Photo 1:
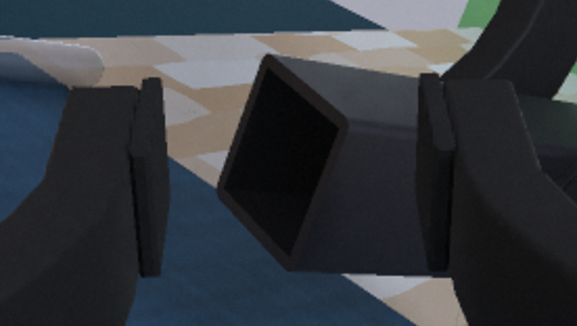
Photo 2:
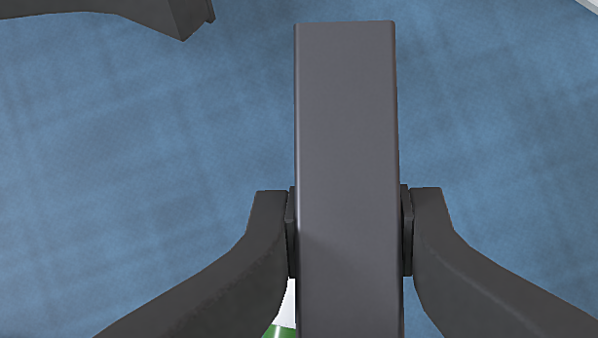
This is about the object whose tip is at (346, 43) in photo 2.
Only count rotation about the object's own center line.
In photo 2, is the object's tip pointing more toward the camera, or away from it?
away
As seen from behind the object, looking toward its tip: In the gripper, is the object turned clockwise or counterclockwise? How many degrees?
counterclockwise, 2 deg
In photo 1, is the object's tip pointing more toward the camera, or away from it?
toward
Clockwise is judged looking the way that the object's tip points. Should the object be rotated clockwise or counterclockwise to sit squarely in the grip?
clockwise
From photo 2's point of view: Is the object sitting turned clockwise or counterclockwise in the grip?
counterclockwise
